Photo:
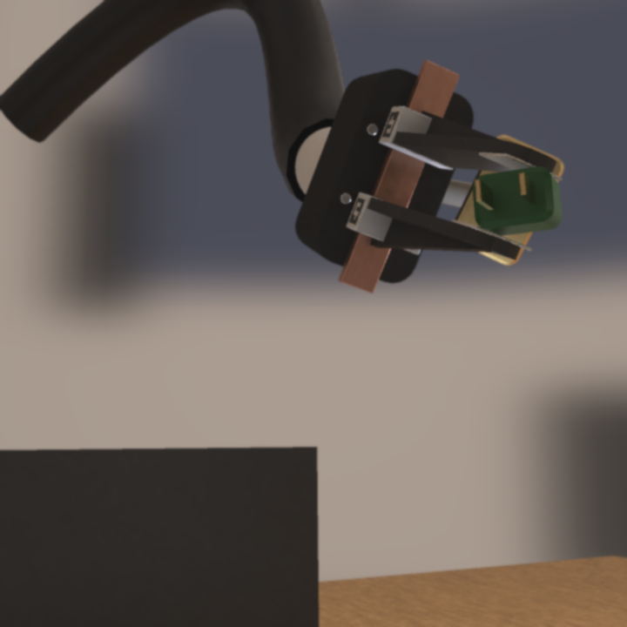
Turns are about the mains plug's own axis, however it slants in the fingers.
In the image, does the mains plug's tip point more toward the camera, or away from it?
Toward

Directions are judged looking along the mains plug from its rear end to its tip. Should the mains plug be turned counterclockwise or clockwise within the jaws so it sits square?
Counterclockwise

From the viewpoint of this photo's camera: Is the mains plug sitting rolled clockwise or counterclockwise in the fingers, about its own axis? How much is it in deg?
Counterclockwise, 27 deg

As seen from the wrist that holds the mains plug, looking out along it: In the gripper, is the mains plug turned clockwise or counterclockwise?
Clockwise
